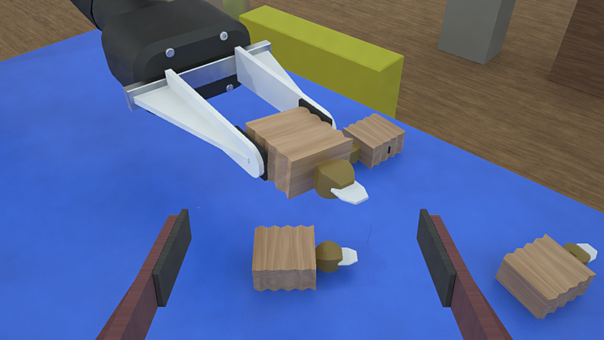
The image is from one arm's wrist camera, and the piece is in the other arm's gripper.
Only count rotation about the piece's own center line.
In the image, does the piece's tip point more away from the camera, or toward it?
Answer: toward

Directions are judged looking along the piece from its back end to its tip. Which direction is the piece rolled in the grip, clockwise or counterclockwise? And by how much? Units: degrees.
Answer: 7° counterclockwise

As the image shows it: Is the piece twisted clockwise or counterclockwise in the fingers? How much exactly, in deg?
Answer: 7° clockwise
